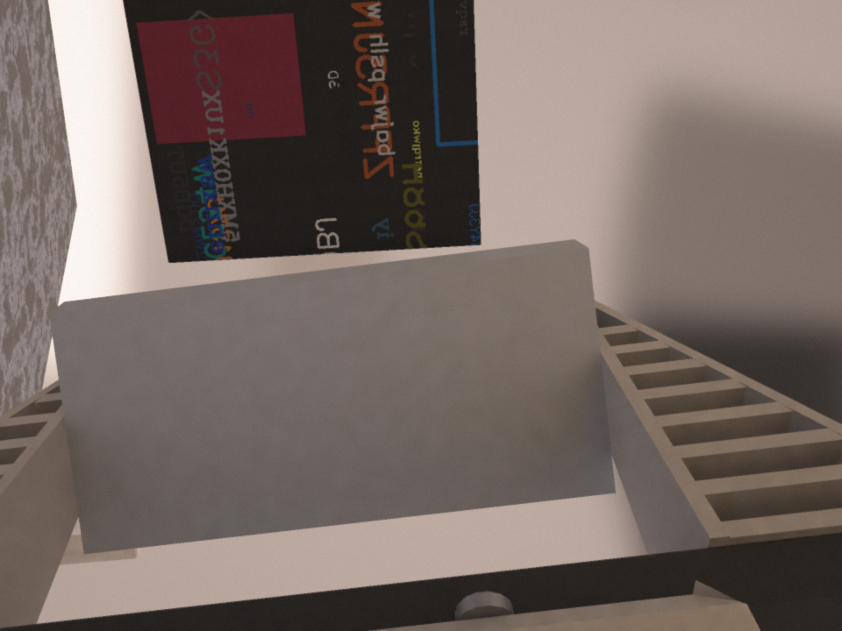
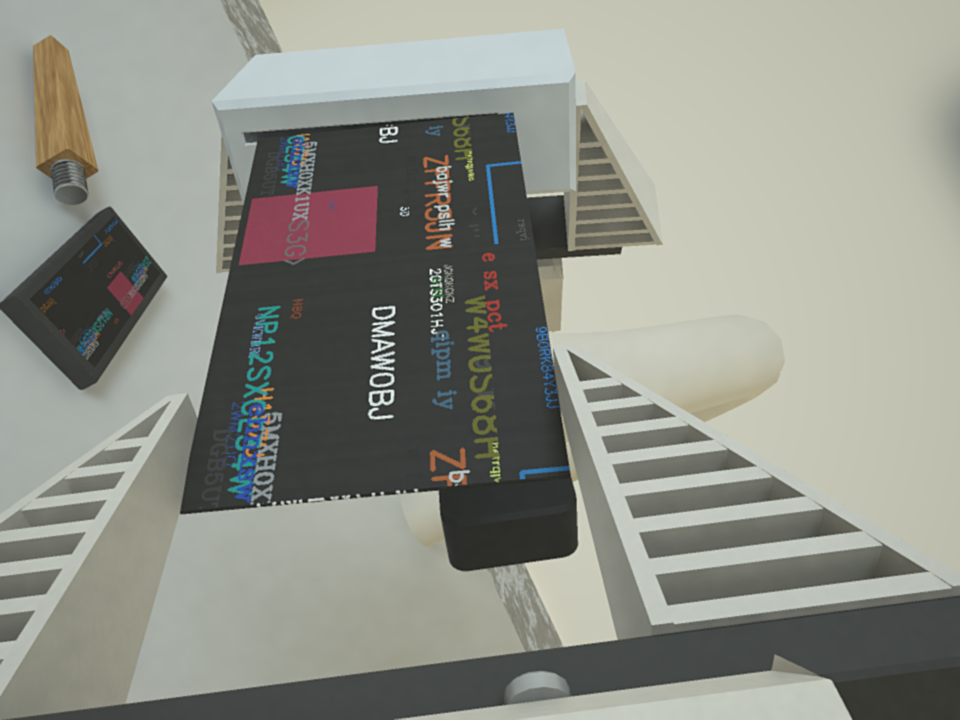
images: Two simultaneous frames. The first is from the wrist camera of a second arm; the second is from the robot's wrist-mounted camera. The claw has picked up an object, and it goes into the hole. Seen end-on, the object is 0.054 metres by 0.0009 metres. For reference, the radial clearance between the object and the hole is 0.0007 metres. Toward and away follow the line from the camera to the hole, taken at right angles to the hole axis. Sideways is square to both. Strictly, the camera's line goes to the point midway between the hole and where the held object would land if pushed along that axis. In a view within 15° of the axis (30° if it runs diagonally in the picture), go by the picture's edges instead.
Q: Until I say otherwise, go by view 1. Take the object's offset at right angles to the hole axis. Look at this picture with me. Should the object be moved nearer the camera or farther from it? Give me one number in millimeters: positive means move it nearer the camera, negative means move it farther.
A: +1 mm
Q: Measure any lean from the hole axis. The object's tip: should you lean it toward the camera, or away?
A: toward
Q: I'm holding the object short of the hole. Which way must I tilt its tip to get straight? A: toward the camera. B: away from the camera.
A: A
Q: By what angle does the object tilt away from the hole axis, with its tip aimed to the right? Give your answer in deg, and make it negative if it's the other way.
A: -1
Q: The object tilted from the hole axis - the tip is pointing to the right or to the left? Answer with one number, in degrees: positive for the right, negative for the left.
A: -1
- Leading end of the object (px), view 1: (324, 253)
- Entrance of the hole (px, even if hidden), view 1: (301, 277)
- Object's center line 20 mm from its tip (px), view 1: (312, 133)
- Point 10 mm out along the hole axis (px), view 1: (294, 219)
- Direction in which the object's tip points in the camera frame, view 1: [0.06, 0.96, 0.29]
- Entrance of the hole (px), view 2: (369, 128)
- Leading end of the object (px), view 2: (385, 127)
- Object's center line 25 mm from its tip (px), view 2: (382, 204)
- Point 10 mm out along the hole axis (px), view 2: (362, 146)
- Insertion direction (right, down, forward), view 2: [0.02, -0.61, 0.79]
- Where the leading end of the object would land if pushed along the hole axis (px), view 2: (387, 121)
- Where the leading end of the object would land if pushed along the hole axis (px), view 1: (327, 274)
